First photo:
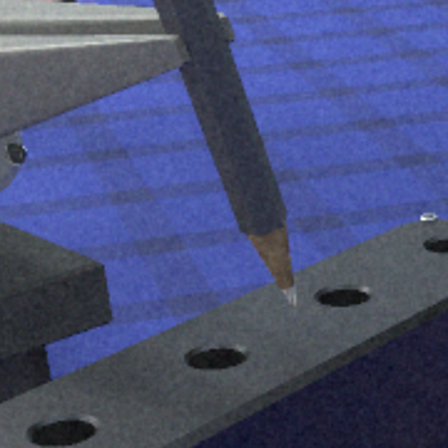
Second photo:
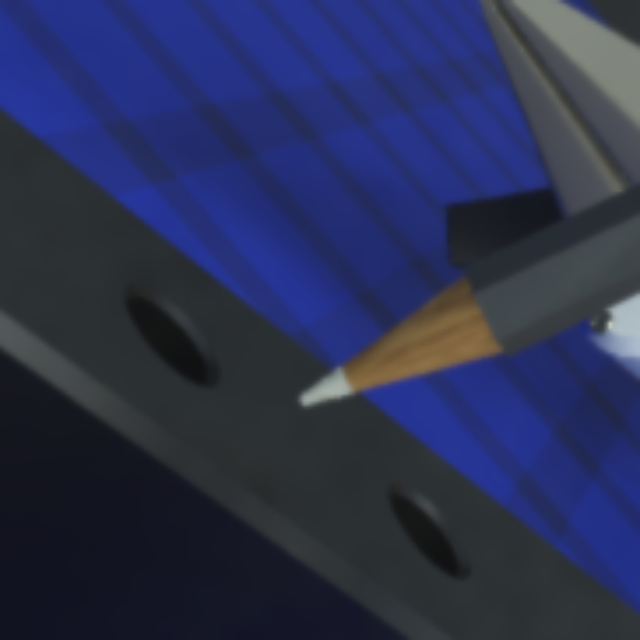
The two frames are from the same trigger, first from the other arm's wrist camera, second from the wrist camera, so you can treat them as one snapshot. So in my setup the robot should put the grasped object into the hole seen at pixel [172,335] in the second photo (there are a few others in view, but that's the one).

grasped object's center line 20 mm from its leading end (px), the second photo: [496, 307]
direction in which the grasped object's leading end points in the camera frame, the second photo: [-0.90, 0.44, 0.01]
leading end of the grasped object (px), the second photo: [302, 400]
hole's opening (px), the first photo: [343, 295]
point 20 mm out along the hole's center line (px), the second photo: [336, 193]
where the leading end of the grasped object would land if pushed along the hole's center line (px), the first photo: [295, 317]

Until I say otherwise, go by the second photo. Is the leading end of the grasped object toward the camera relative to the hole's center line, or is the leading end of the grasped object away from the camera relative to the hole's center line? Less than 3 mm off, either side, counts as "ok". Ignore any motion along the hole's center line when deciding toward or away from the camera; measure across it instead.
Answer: away

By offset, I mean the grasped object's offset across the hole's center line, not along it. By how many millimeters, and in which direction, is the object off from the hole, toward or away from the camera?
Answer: 6.5 mm away from the camera
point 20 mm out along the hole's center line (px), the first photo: [336, 199]
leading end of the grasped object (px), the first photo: [294, 304]

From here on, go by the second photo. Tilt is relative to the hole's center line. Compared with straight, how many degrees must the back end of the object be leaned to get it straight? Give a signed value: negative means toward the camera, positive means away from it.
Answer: -7°

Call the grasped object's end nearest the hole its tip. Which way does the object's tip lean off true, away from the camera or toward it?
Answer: Toward

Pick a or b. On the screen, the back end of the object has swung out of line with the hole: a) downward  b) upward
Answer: a

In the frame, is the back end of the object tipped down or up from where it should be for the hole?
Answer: down
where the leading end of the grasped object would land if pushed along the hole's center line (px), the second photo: [281, 419]
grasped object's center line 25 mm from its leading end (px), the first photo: [254, 195]

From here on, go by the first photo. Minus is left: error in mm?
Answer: -9.7 mm
